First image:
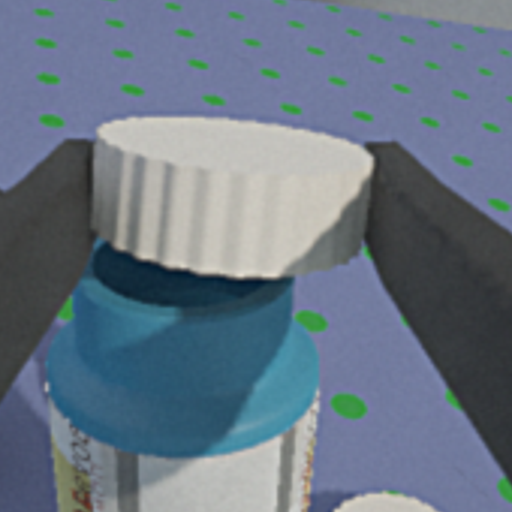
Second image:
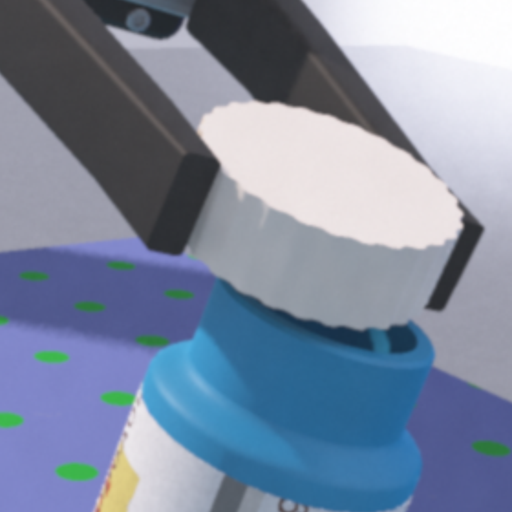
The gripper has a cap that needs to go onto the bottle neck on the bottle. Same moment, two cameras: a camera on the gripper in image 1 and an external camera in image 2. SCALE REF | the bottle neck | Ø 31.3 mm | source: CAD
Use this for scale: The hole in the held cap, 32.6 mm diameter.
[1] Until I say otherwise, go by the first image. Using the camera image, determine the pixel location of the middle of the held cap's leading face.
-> (226, 230)
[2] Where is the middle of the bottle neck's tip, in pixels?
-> (183, 261)
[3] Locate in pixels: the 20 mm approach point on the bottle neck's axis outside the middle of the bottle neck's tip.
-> (183, 128)
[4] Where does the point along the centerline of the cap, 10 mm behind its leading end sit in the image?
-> (234, 159)
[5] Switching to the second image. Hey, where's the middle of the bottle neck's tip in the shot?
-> (328, 308)
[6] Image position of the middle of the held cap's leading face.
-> (300, 248)
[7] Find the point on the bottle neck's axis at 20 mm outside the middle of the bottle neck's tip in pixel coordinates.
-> (383, 173)
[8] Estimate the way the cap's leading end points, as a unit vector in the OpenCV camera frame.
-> [-0.32, 0.84, 0.44]
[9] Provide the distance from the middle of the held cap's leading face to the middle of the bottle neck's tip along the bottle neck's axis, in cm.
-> 0.64 cm
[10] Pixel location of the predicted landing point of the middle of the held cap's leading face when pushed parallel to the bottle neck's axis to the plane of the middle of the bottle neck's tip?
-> (283, 291)
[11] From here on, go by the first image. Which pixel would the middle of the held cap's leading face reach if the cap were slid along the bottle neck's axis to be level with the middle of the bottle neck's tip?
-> (225, 272)
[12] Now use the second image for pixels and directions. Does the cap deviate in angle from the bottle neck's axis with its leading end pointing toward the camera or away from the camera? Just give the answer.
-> Away
